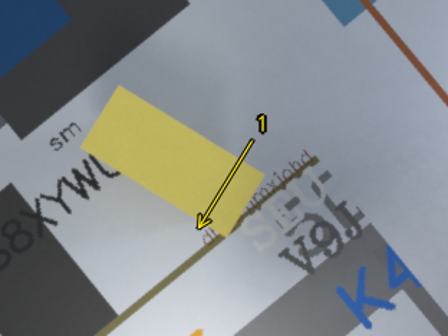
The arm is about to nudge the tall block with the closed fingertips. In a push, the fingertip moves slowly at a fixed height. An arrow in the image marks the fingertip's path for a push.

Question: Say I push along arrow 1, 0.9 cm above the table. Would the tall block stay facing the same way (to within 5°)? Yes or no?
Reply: No
